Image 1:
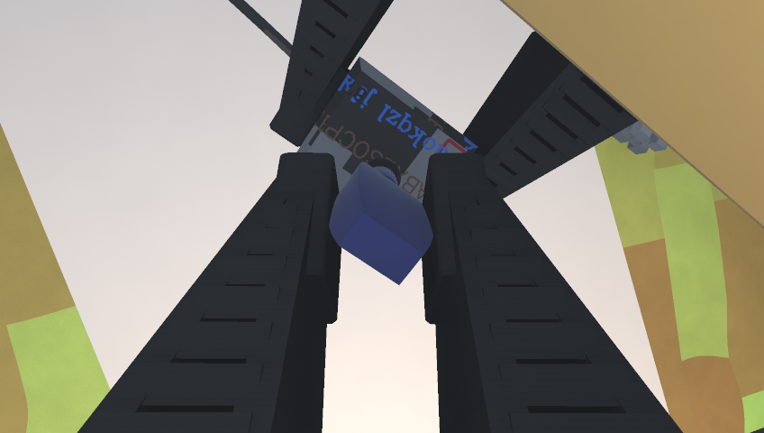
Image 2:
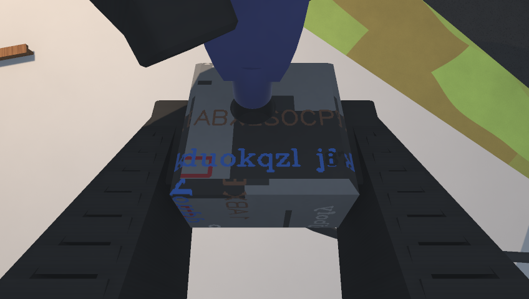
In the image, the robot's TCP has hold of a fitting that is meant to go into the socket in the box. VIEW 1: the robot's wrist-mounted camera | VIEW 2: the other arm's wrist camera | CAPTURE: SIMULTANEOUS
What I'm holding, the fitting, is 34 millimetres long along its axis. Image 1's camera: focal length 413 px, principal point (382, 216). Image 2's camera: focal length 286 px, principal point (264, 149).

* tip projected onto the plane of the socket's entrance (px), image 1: (379, 178)
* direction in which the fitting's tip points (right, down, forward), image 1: [-0.01, -0.29, 0.96]
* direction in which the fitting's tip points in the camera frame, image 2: [-0.02, 0.52, 0.85]
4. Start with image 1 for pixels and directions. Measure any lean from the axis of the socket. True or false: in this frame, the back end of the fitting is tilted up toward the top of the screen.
True
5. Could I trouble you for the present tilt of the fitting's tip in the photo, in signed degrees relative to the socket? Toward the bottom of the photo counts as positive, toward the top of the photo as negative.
+2.9°
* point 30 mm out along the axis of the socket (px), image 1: (380, 240)
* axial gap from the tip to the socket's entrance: 3 mm
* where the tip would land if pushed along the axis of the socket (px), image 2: (253, 106)
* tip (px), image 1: (379, 182)
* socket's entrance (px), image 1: (380, 178)
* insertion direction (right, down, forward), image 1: [0.00, -0.34, 0.94]
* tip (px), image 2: (252, 94)
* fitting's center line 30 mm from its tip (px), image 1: (381, 238)
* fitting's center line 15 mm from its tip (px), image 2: (251, 6)
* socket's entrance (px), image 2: (253, 106)
